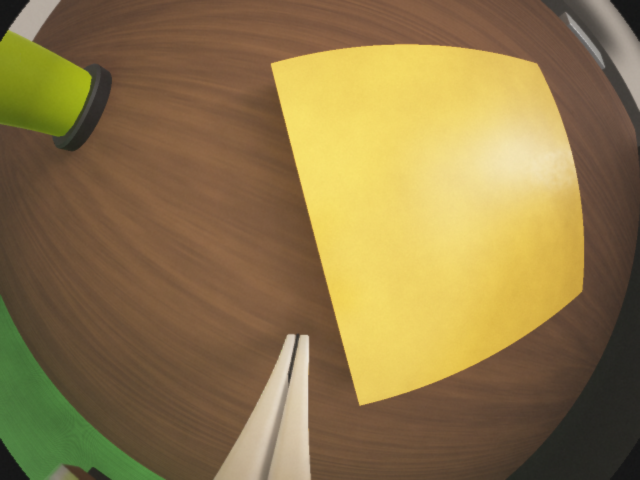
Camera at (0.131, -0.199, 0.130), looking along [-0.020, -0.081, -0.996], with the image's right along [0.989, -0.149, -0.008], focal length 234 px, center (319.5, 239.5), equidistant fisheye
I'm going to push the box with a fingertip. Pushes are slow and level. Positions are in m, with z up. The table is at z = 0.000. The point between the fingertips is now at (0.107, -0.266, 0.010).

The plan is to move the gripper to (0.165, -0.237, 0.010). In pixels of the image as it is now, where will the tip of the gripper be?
(394, 280)

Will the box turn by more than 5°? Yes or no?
No
